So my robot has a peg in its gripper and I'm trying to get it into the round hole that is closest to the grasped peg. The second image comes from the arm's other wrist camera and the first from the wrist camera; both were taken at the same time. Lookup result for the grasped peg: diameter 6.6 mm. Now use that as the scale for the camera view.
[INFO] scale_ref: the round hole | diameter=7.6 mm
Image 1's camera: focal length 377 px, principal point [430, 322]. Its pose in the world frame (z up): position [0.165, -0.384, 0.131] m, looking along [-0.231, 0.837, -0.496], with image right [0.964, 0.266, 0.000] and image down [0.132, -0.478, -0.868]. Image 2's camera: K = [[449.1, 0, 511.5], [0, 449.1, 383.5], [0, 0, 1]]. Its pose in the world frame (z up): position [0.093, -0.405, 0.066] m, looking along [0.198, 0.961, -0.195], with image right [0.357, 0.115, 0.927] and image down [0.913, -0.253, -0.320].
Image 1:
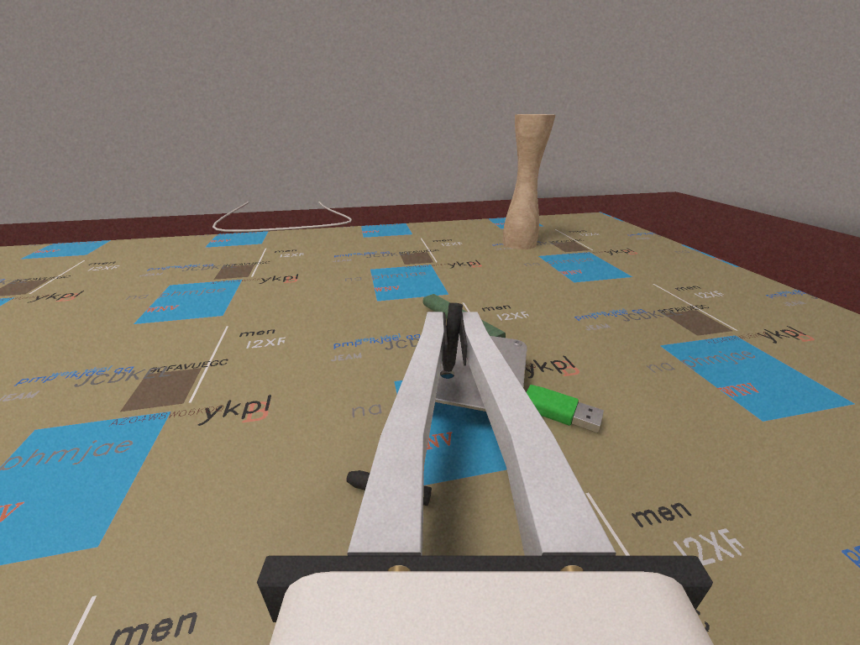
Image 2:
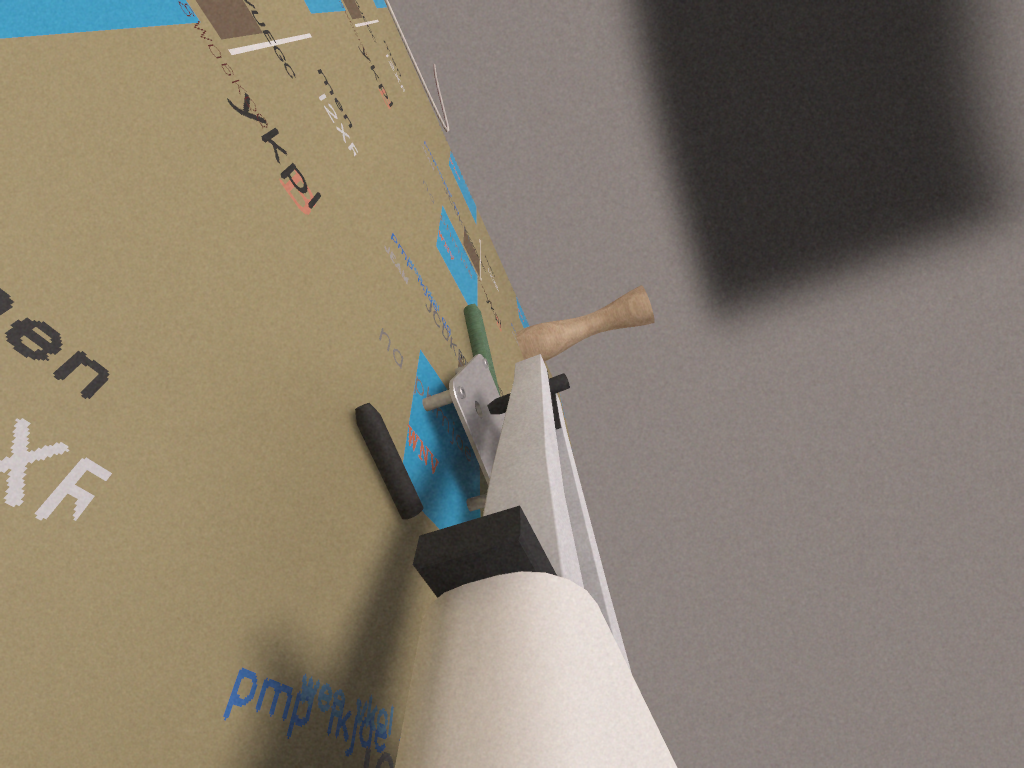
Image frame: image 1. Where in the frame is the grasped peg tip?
[447, 370]
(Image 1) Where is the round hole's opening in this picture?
[447, 374]
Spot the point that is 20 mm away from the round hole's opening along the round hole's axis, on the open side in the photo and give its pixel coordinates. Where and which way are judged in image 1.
[448, 340]
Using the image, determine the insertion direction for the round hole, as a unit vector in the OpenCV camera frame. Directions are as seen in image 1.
[0.00, 0.87, 0.50]
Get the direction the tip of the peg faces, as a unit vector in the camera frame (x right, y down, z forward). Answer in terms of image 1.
[-0.10, 0.96, 0.26]
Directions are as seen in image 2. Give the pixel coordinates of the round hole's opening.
[478, 409]
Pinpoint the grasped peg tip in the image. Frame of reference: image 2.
[488, 409]
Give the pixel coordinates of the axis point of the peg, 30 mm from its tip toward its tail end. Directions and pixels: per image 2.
[558, 383]
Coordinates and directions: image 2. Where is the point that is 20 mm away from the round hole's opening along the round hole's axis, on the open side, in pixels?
[524, 393]
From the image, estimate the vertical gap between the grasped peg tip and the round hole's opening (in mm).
4.7 mm
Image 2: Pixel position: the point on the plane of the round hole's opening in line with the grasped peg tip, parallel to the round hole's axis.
[478, 413]
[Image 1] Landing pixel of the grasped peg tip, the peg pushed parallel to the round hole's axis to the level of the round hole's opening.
[447, 377]
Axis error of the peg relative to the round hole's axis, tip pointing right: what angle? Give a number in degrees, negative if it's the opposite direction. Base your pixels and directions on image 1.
-5
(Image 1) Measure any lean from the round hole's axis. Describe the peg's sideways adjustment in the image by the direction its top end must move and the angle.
Left, 5°
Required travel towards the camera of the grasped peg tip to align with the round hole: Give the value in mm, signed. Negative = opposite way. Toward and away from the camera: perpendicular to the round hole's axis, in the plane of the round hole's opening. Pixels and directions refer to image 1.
-3.1
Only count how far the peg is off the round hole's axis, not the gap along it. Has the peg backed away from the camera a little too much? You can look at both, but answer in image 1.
No
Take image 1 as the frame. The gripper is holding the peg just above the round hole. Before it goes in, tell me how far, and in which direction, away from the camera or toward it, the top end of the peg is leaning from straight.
15 degrees, away from the camera
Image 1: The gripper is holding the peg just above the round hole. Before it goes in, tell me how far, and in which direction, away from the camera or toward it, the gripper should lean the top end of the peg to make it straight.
15 degrees, toward the camera
